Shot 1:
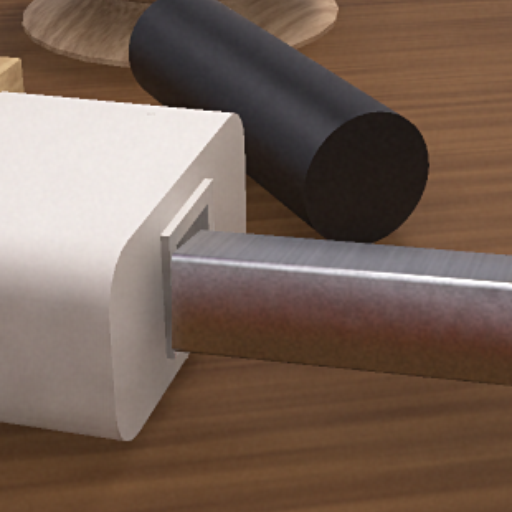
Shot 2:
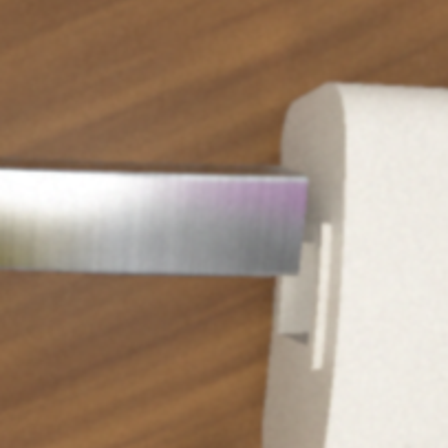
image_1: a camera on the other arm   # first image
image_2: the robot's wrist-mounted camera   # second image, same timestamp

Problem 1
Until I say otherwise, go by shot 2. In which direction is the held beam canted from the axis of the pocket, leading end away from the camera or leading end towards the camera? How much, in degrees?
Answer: 1° away

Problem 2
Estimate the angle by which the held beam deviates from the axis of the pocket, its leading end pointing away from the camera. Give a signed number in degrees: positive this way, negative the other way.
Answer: +1

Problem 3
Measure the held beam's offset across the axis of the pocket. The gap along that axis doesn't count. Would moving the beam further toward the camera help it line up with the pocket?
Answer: No

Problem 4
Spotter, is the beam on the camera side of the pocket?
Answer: Yes

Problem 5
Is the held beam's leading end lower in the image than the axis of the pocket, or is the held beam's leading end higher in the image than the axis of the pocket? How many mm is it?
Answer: 11.4 mm higher

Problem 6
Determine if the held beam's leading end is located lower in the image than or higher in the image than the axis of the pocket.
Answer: higher

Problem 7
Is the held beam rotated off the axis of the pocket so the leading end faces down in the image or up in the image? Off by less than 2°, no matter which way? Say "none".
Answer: none

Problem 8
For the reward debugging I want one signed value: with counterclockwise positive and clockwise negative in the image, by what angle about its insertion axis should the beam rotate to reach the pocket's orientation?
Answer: 11°

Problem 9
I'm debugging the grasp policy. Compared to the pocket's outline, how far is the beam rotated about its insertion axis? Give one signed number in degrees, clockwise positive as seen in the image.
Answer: 11°
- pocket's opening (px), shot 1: (194,267)
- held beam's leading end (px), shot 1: (187,289)
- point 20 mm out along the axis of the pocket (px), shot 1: (317,282)
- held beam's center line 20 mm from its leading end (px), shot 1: (318,301)
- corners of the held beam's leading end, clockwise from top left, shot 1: (171,254), (202,228), (202,321), (172,353)
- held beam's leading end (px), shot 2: (287,218)
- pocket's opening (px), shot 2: (295,291)
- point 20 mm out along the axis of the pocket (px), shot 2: (172,289)
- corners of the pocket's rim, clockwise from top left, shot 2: (284,242), (315,243), (307,346), (278,332)
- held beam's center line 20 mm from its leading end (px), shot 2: (161,216)
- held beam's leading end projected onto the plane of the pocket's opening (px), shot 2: (305,218)
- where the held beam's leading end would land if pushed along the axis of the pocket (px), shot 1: (169,286)
